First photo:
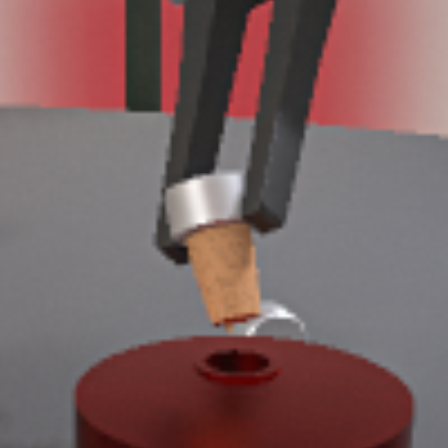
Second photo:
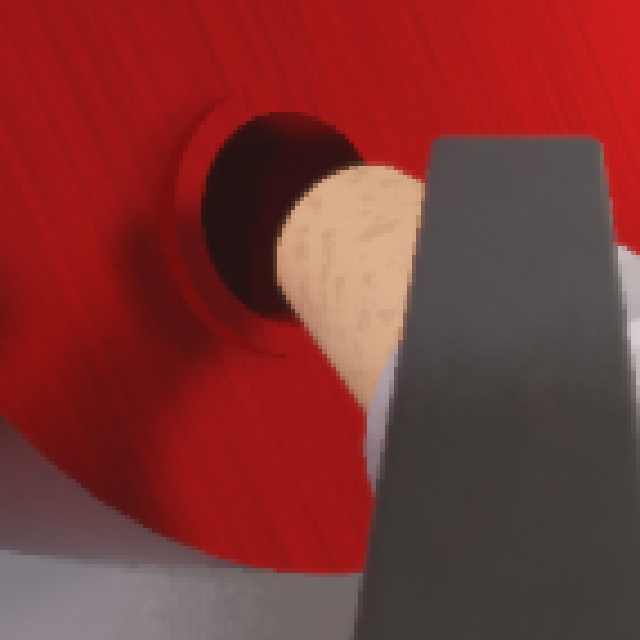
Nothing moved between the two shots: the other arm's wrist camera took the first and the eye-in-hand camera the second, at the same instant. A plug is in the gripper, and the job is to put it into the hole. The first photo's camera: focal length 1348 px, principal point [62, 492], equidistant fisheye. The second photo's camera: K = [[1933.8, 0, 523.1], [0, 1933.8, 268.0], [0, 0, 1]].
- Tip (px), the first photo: [236, 319]
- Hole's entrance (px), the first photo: [237, 362]
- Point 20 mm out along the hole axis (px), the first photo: [239, 287]
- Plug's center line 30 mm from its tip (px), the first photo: [212, 208]
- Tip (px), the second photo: [355, 245]
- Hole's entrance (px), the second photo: [295, 218]
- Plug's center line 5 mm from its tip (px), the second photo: [387, 273]
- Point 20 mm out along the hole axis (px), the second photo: [451, 189]
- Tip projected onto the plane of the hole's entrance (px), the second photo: [279, 256]
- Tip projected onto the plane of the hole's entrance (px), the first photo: [235, 357]
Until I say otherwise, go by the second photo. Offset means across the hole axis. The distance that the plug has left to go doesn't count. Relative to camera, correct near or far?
Far
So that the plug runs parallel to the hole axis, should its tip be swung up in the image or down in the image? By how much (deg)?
Down, 29 degrees
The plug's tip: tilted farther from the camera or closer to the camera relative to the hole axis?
Farther
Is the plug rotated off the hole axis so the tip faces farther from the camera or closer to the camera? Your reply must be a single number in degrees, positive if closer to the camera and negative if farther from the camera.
-10
